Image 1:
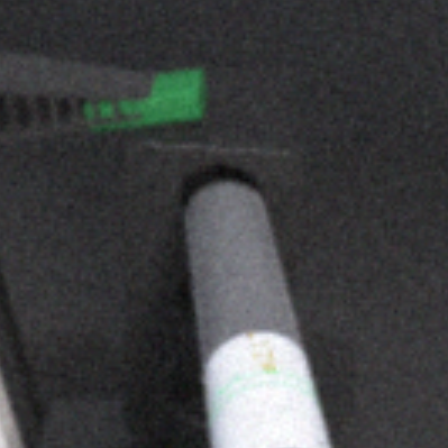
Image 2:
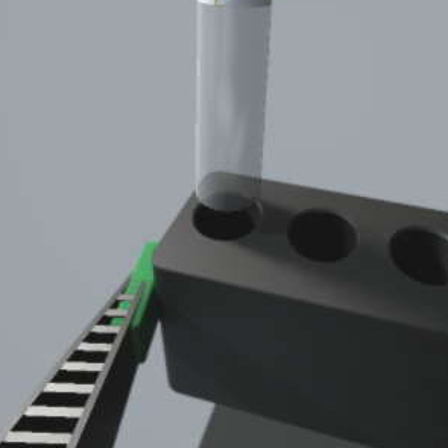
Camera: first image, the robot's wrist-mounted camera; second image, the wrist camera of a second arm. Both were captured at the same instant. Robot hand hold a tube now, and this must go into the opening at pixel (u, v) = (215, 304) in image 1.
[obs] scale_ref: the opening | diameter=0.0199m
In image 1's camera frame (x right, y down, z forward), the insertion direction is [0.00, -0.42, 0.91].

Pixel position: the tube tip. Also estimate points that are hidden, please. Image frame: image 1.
(225, 216)
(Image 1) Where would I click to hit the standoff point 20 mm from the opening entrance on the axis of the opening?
(210, 353)
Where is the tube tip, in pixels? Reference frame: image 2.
(228, 194)
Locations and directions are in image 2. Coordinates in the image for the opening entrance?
(323, 233)
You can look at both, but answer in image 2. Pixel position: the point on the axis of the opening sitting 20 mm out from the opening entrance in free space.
(328, 178)
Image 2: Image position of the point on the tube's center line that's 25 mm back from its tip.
(231, 117)
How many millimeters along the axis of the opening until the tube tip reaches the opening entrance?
6.5 mm
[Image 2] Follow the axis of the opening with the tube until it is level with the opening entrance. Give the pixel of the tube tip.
(229, 211)
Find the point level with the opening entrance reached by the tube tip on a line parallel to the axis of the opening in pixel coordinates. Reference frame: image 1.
(226, 202)
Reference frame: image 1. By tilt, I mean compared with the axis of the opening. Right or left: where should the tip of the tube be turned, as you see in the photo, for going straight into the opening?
right
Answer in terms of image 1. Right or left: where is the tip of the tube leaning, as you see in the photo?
left
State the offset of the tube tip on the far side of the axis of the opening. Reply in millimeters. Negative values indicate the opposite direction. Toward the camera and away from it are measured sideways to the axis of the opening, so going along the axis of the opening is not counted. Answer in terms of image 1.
-29.7
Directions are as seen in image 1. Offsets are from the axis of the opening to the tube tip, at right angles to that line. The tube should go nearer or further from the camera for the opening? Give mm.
Further, 29.7 mm.
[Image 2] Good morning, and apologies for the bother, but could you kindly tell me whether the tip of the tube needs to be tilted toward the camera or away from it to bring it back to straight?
Away
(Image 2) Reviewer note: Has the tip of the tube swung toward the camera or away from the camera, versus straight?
The tip has swung 8° toward the camera.
